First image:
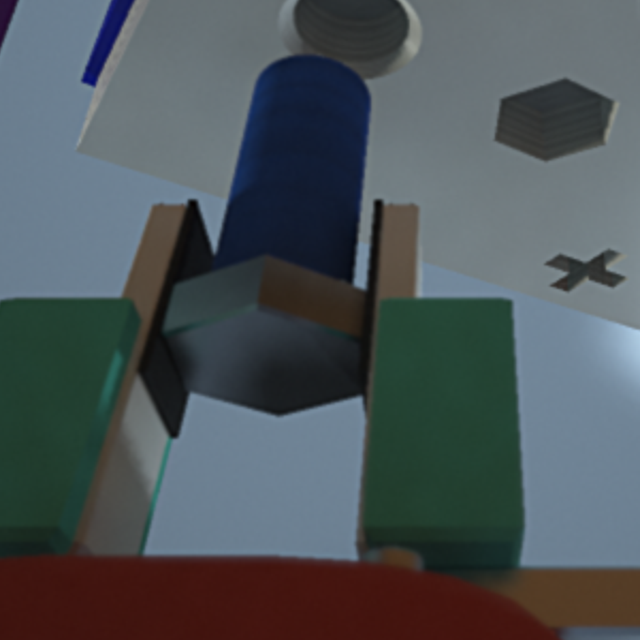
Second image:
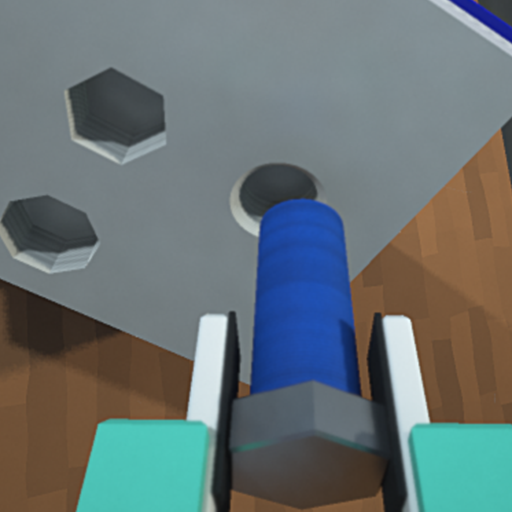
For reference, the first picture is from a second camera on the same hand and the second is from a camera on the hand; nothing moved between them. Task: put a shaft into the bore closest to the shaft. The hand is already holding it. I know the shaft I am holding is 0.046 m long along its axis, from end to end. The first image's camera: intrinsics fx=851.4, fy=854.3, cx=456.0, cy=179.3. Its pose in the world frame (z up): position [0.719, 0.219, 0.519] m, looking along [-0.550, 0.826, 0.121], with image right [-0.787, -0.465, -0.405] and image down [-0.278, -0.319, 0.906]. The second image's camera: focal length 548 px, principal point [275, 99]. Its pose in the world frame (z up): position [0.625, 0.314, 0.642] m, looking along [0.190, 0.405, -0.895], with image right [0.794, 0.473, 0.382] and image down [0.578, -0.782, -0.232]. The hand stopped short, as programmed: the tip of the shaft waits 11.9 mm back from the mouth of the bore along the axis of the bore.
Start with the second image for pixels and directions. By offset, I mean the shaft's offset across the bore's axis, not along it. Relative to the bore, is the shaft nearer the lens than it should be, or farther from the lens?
Nearer
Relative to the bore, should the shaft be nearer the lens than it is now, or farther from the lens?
Farther
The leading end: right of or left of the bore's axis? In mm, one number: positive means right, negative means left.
+5.2
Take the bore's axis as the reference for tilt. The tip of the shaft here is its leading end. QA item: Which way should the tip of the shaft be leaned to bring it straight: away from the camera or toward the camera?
The tip should be leaned 7° away from the camera.
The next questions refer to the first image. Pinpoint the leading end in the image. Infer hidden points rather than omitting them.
[313, 99]
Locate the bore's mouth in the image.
[350, 32]
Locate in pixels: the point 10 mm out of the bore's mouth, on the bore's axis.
[345, 80]
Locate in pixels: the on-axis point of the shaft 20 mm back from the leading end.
[296, 198]
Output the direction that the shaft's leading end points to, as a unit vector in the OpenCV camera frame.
[0.00, -0.75, 0.67]
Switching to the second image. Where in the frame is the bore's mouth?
[278, 203]
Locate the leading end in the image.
[301, 229]
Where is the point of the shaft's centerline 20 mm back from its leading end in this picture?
[303, 313]
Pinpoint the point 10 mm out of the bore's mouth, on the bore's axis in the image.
[277, 232]
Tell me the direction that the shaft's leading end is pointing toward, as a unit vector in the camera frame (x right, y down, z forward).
[0.02, -0.57, 0.82]
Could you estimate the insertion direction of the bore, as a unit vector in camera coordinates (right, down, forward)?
[0.02, -0.46, 0.89]
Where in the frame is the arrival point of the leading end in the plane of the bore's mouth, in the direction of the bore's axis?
[300, 194]
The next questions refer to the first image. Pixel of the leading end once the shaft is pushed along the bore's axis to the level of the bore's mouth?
[320, 43]
